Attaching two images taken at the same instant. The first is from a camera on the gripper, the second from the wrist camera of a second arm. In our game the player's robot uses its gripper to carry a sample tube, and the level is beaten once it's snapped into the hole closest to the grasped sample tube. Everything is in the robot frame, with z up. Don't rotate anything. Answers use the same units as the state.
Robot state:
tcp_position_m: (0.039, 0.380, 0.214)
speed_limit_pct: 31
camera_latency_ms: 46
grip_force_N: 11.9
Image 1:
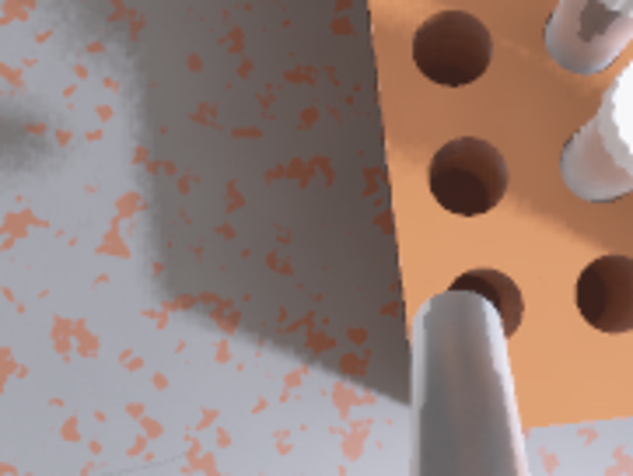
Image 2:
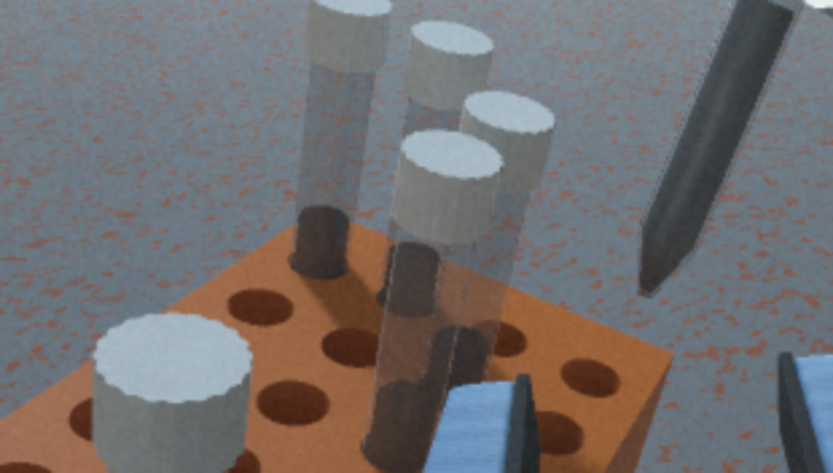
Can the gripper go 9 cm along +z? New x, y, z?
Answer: (0.039, 0.380, 0.304)
